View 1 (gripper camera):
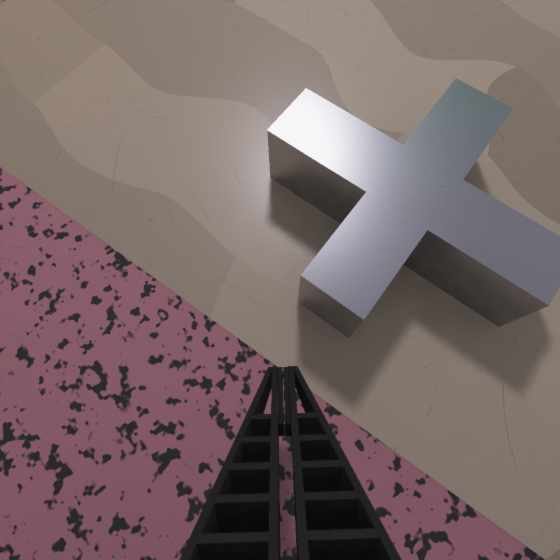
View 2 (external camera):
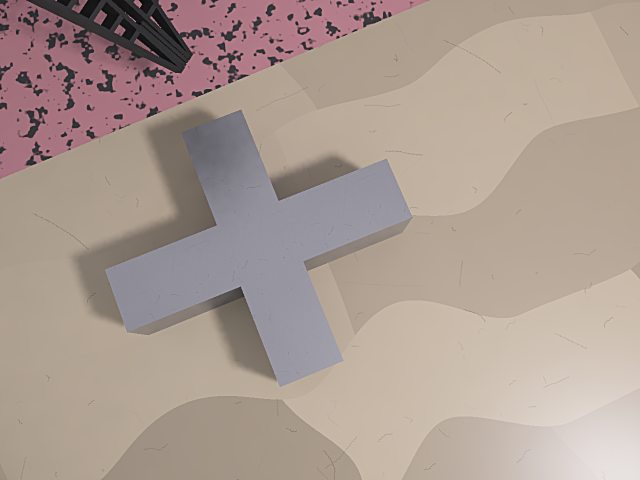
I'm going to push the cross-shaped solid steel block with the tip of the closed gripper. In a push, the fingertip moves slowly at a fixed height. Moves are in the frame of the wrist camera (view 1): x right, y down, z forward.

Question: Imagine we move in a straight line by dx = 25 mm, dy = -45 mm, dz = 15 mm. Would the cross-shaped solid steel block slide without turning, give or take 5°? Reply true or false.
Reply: false

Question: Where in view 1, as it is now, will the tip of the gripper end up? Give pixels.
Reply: (353, 235)

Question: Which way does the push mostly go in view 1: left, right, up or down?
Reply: up

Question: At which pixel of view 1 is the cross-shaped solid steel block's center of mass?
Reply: (402, 207)
